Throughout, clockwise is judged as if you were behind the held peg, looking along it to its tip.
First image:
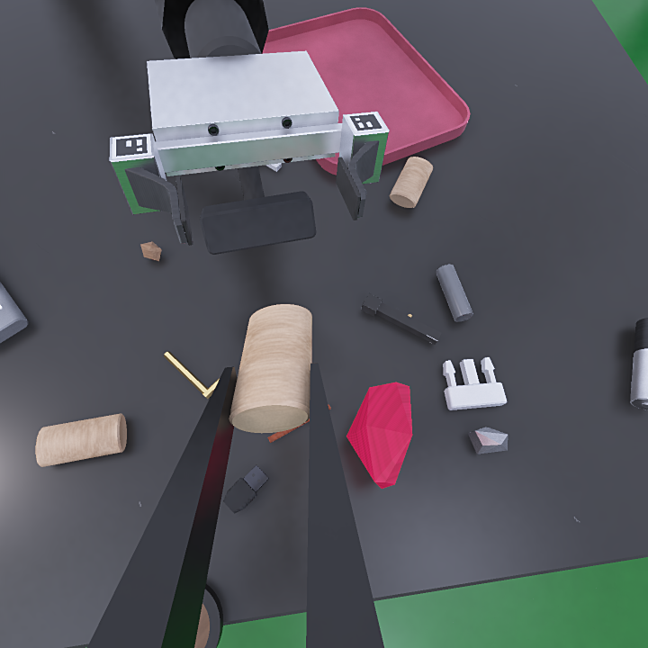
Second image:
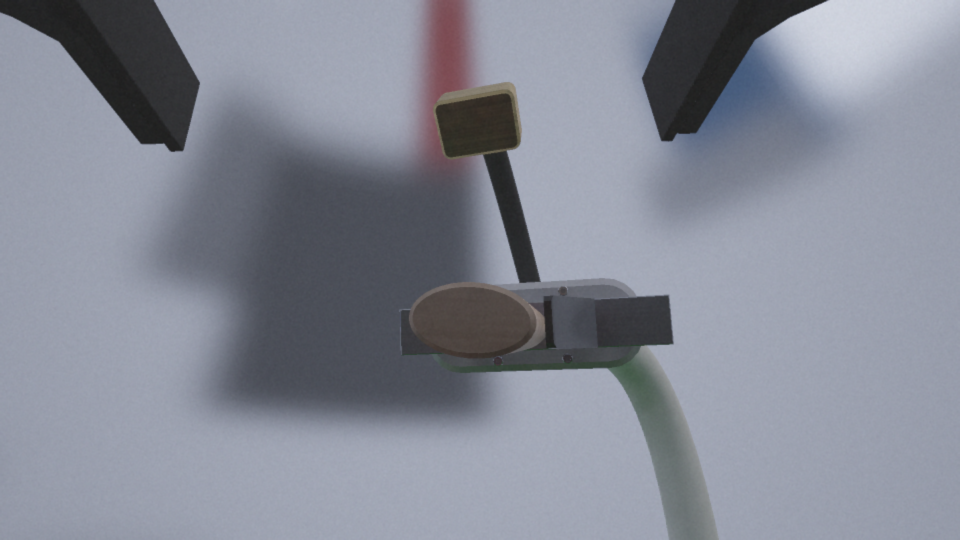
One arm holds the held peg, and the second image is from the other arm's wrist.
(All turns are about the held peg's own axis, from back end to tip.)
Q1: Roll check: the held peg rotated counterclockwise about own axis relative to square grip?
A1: Yes
